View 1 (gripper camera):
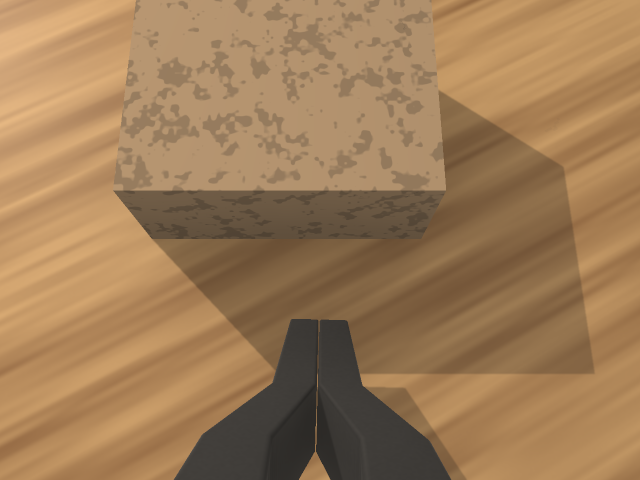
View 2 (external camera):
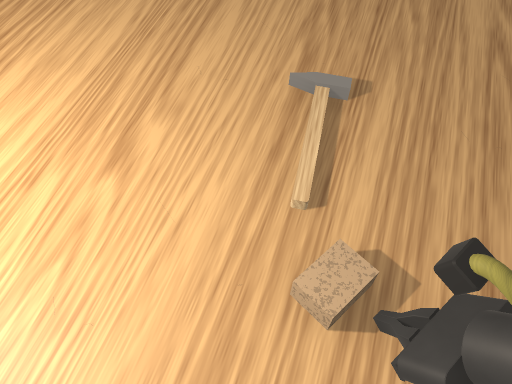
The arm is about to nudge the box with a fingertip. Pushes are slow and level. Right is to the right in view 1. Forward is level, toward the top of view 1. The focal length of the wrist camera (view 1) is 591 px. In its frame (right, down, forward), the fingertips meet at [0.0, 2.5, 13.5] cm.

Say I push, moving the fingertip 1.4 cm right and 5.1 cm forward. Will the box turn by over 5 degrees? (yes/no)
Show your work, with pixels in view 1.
The push goes from [318, 351] to [372, 150].
In view 1, it goes mostly up.
The center of mass is at [285, 122]. Projected to the push's height, it's at [287, 138].
The push's line passes right of the center of mass.
Pushing up, right of the center of mass, turns it counterclockwise.
Answer: yes

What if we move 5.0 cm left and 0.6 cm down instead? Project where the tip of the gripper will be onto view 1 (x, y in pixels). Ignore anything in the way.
[108, 354]

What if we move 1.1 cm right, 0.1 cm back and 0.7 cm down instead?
[365, 358]

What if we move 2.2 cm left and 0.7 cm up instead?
[218, 345]
